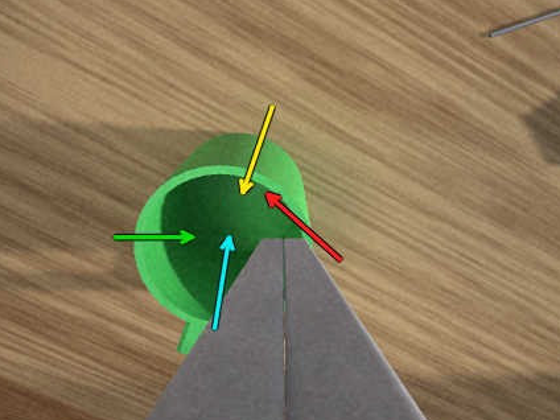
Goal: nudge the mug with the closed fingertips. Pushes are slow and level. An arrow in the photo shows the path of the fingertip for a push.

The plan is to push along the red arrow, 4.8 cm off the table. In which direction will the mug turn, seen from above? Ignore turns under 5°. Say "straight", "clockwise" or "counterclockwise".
counterclockwise
